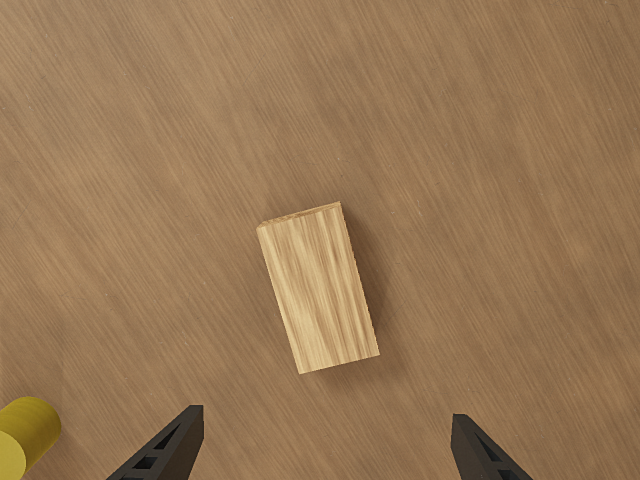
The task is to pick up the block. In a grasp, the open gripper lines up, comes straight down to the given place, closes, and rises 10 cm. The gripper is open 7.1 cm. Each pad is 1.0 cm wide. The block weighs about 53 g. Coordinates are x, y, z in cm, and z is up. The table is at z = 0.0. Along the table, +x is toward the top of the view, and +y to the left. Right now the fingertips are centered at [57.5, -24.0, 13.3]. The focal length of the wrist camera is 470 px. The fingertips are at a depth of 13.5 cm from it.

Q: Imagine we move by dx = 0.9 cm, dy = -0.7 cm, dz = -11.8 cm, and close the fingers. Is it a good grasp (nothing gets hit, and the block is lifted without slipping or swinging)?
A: No
